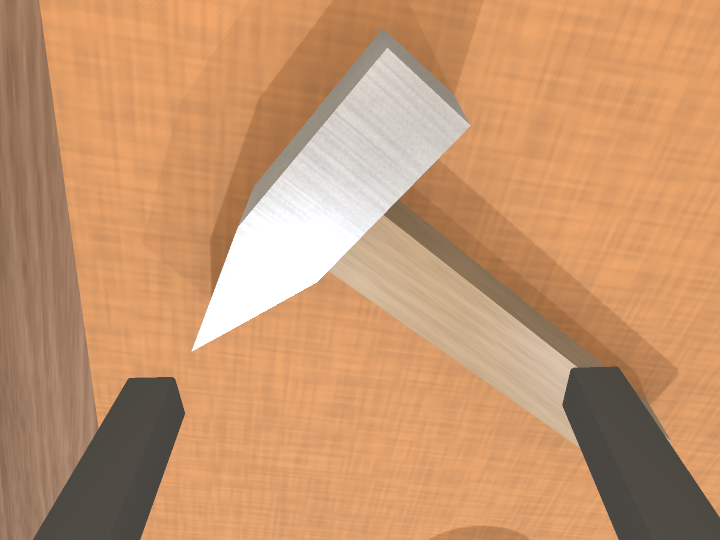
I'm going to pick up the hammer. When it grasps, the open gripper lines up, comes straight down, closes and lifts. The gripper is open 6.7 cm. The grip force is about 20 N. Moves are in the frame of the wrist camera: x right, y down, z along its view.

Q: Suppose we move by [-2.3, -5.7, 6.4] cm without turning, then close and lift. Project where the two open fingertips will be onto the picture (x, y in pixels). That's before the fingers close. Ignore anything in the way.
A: [172, 150] and [402, 143]

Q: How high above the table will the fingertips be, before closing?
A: 0.9 cm

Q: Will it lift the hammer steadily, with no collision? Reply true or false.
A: false

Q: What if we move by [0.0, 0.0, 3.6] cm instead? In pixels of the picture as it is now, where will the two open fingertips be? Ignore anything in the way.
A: [229, 362] and [509, 355]

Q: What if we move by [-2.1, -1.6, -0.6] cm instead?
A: [43, 304] and [452, 293]

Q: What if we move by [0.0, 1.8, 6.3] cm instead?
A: [251, 407] and [483, 402]

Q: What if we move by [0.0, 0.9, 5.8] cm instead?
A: [248, 380] and [487, 374]

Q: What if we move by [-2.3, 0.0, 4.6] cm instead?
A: [150, 355] and [410, 349]

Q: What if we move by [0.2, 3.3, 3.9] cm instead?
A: [239, 495] and [513, 490]
